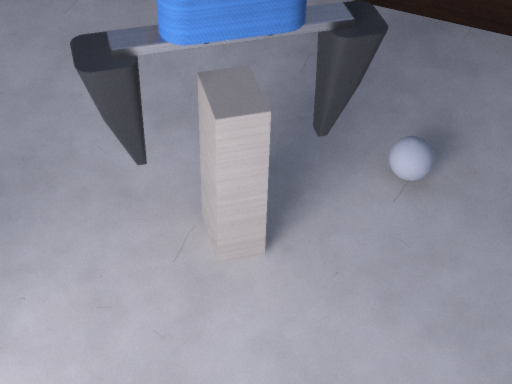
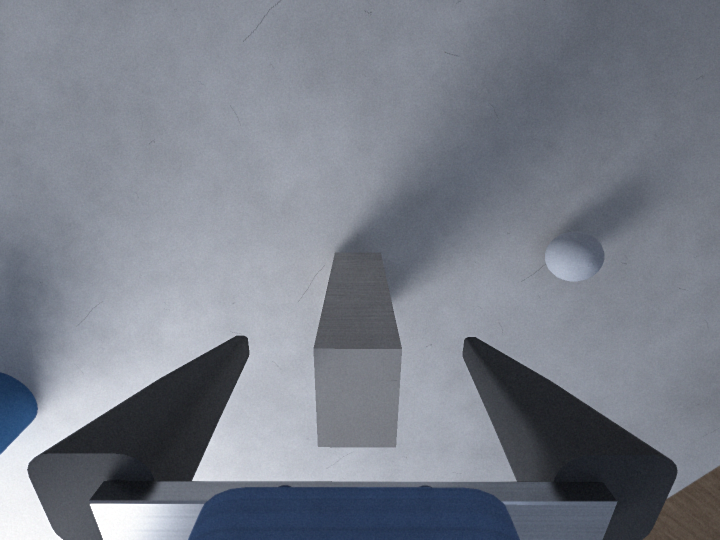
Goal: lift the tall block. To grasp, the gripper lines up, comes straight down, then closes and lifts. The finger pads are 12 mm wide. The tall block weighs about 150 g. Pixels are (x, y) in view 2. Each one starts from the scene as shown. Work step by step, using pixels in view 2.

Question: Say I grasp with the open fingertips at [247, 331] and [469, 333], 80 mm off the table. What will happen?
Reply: Way in: clear.
The fingers overlap it by 36 mm from their tips.
Width at the pads: 30 mm
Once gripped, the pads press on it head-on.
Weight: about 150 g
Center of mass: [357, 324], 8 mm horizontally from the middle of where it's gripped
The pads can hold that.
Answer: It's held firmly, and lifts cleanly.

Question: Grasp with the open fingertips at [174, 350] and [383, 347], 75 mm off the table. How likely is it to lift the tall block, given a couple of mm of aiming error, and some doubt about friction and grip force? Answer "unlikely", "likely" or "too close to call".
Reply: Way in: a finger hits the tall block at [398, 396].
Answer: unlikely

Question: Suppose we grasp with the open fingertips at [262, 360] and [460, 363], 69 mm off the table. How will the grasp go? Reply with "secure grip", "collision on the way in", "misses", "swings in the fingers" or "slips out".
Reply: Way in: clear.
The fingers overlap it by 47 mm from their tips.
Width at the pads: 31 mm
Once gripped, the pads press on it head-on.
Weight: about 150 g
Center of mass: [357, 324], 16 mm horizontally from the middle of where it's gripped
The pads can hold that.
Answer: secure grip

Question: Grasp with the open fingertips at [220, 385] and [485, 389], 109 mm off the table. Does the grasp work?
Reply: Way in: clear.
The fingers overlap it by 7 mm from their tips.
Width at the pads: 30 mm
Once gripped, the pads press on it head-on.
Weight: about 150 g
Center of mass: [357, 324], 2 mm horizontally from the middle of where it's gripped
The pads can hold that.
Answer: Yes.

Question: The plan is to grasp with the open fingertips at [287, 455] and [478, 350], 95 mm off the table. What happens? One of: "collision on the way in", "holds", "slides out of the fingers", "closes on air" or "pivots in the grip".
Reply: Way in: clear.
The fingers overlap it by 20 mm from their tips.
They meet a corner or a slope.
That's too steep for friction to hold.
Answer: slides out of the fingers

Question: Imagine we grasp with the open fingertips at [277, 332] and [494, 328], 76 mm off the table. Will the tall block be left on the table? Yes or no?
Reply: Way in: clear.
The fingers overlap it by 40 mm from their tips.
Width at the pads: 36 mm
Once gripped, the pads press on it head-on.
Weight: about 150 g
Center of mass: [357, 324], 7 mm horizontally from the middle of where it's gripped
The pads can hold that.
Answer: No

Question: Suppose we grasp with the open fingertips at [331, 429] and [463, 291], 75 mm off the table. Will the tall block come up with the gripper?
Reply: Way in: clear.
The fingers overlap it by 41 mm from their tips.
They meet a corner or a slope.
That's too steep for friction to hold.
Answer: No.

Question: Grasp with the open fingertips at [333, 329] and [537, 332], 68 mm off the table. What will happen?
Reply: Way in: a finger hits the tall block at [315, 384].
Answer: A finger hits the tall block on the way in.
